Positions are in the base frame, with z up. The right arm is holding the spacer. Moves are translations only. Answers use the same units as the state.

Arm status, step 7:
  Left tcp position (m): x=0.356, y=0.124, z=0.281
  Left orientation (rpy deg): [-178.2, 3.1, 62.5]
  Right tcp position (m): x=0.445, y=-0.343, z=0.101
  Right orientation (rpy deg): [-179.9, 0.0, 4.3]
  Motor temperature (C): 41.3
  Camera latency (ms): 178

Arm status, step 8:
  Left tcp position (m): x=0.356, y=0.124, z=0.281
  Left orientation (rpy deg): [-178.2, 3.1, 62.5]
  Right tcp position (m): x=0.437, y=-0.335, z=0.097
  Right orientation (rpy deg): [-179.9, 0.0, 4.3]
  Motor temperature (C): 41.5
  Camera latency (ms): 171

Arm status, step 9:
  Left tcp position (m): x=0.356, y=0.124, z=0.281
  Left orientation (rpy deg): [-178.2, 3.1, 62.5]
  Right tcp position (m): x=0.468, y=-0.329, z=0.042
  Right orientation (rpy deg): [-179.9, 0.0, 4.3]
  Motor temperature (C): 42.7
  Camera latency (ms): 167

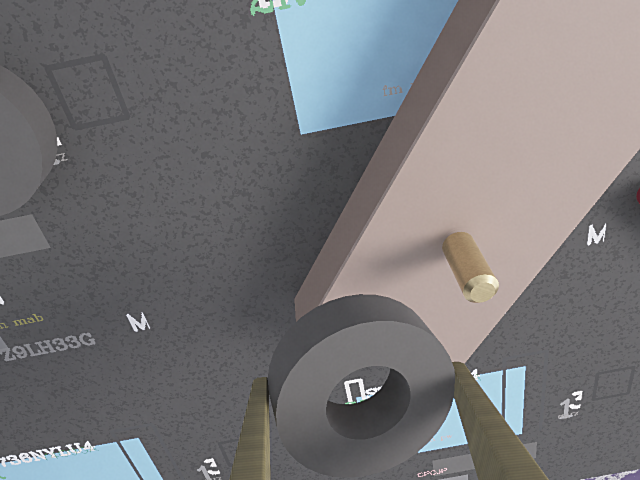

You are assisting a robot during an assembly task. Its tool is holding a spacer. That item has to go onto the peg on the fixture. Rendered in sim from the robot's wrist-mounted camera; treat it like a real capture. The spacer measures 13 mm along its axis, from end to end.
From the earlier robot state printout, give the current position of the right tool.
x=0.468, y=-0.329, z=0.042
